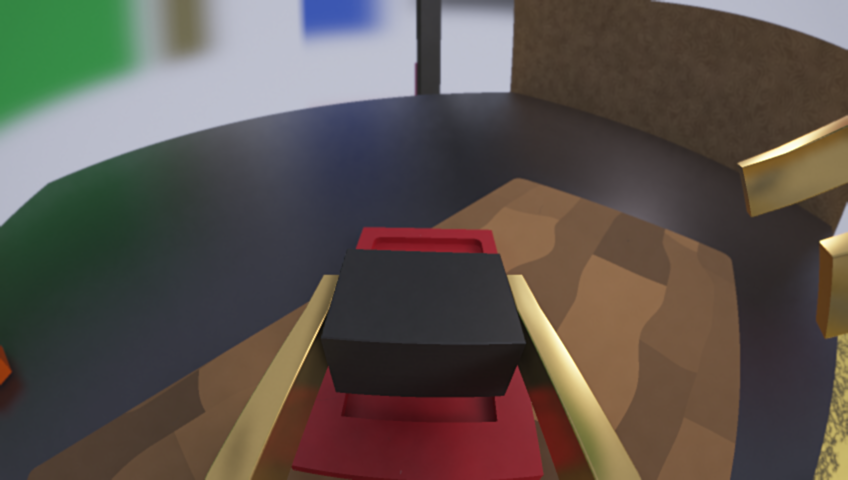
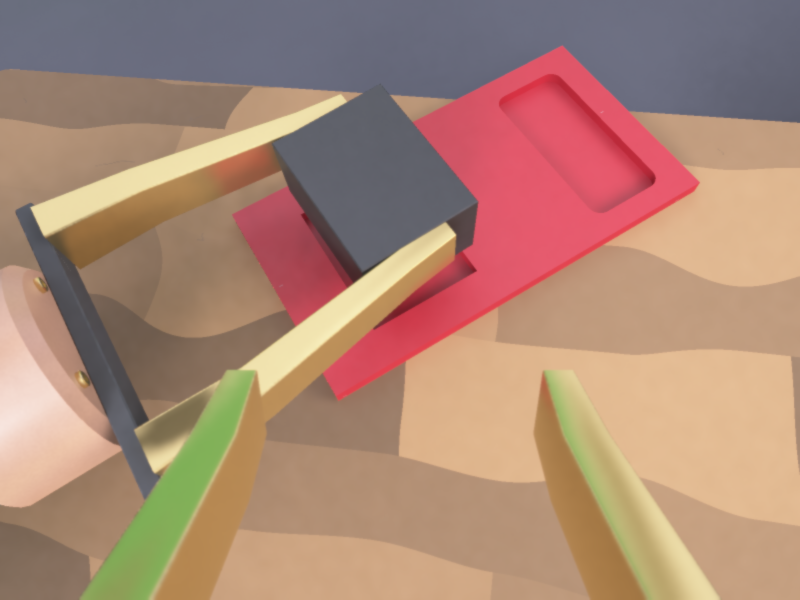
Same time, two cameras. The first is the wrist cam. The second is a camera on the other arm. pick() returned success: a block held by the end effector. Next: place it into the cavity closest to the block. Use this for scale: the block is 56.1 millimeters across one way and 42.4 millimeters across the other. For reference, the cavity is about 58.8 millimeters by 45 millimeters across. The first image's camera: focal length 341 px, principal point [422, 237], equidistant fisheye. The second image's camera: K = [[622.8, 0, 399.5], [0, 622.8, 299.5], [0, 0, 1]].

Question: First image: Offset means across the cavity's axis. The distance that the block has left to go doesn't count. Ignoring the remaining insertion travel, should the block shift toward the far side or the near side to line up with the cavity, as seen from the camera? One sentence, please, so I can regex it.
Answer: It should shift toward the far side.

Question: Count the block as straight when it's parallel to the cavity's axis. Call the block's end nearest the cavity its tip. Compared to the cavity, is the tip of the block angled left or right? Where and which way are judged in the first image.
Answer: Left.

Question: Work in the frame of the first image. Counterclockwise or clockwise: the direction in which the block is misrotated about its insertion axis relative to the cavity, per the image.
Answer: counterclockwise

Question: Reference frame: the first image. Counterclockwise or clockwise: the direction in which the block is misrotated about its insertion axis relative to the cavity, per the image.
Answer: counterclockwise
